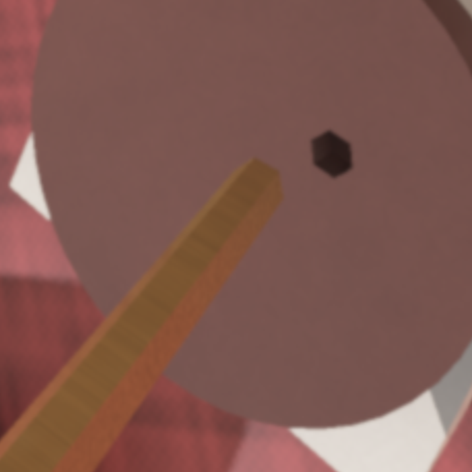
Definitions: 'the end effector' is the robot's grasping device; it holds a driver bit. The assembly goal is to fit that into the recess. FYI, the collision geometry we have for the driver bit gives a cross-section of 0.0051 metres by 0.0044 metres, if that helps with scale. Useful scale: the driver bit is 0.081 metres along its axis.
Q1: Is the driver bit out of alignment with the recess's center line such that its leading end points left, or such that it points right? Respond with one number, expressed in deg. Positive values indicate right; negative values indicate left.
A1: -8

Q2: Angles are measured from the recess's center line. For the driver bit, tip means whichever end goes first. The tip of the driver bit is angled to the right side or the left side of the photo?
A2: It is angled to the left side.

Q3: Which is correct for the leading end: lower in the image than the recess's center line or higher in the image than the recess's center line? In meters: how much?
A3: higher, 0.0039 m

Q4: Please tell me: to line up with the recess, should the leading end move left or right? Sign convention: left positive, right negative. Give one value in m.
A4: 0.0025

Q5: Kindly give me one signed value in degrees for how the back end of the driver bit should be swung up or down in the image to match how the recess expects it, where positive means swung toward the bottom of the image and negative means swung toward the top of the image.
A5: -4°
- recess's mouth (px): (331, 154)
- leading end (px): (259, 183)
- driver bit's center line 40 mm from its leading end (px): (79, 414)
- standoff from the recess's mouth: 0.0257 m
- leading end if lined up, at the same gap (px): (235, 218)
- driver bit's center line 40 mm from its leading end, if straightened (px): (2, 347)
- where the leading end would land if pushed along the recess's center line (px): (352, 123)
